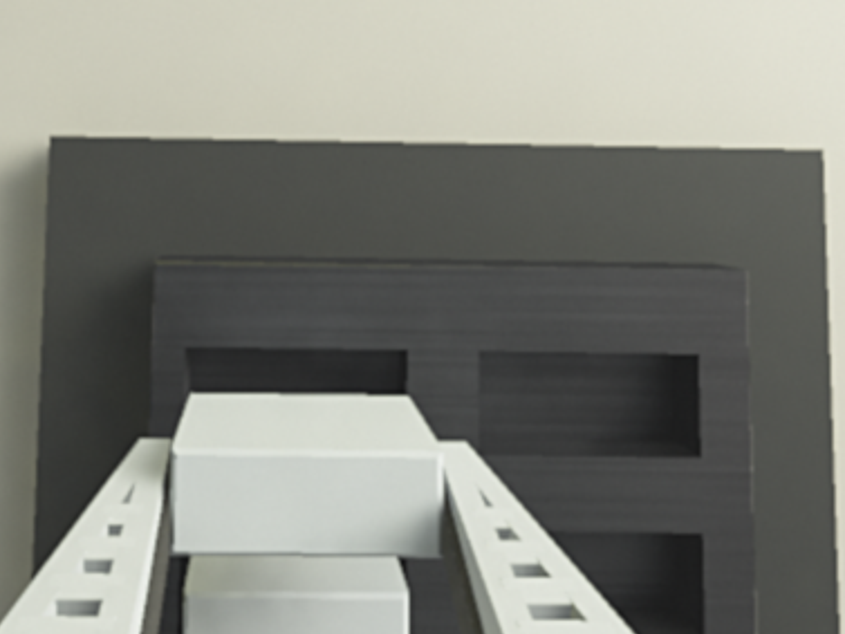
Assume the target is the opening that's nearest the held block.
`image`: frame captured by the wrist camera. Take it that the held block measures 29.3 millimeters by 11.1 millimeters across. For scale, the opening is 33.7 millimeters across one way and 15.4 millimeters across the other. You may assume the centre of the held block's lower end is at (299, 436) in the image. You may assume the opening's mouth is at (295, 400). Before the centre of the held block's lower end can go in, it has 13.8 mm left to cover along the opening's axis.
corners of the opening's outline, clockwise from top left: (184, 346), (407, 349), (406, 454), (182, 452)
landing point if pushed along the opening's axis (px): (295, 410)
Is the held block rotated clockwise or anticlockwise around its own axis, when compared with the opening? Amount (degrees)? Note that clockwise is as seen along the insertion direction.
0°
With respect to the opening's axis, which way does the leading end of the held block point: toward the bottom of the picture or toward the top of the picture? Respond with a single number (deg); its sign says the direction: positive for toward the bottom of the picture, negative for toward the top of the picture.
0
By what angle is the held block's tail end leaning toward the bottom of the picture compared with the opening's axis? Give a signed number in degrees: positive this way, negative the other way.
0
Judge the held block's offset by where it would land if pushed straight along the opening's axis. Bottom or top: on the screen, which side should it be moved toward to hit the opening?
top
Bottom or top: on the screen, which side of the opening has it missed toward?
bottom
